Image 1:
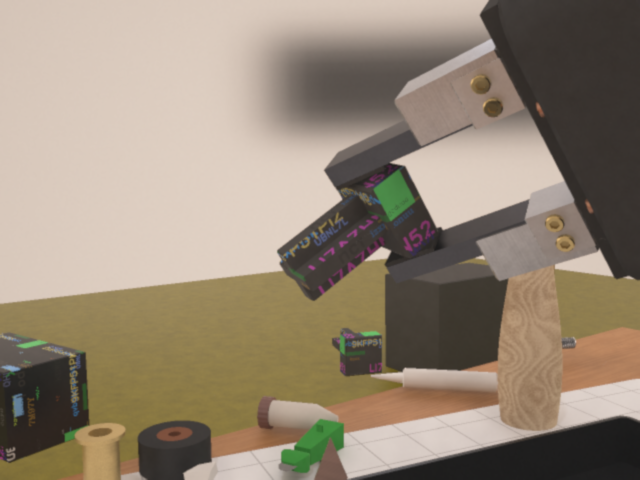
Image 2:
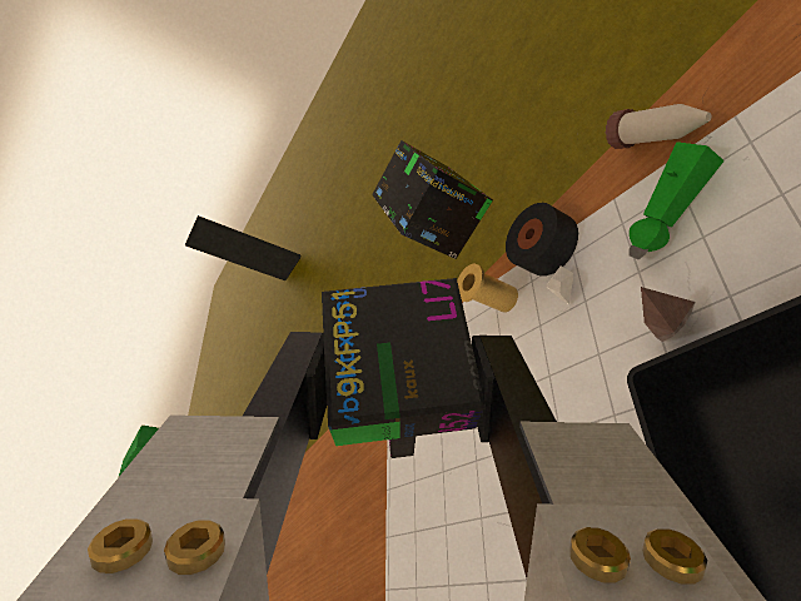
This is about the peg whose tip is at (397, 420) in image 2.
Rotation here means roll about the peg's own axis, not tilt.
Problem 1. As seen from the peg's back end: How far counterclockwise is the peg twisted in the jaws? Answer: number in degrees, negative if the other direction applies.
+8
